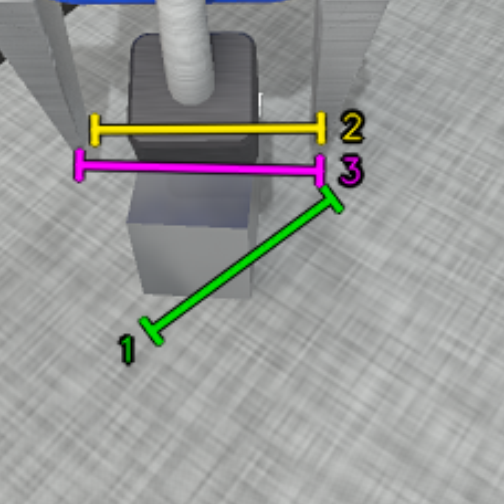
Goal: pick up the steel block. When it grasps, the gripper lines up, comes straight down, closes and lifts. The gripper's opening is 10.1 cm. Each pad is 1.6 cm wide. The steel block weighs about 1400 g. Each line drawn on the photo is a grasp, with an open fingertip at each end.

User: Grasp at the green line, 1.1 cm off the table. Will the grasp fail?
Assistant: Yes.
